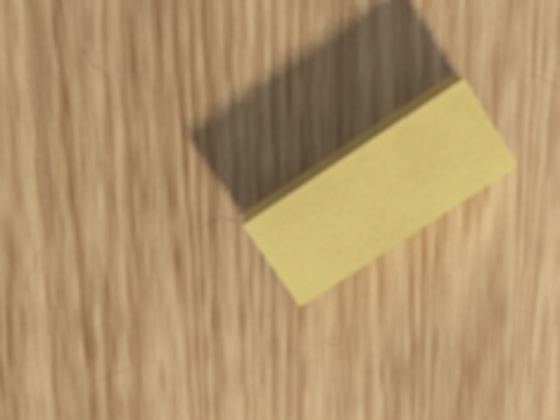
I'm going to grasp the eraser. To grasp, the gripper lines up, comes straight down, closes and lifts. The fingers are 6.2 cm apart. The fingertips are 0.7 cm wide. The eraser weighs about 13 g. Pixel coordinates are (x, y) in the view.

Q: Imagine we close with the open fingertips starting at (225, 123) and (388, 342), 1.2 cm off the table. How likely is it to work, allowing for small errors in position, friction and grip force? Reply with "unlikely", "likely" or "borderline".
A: borderline
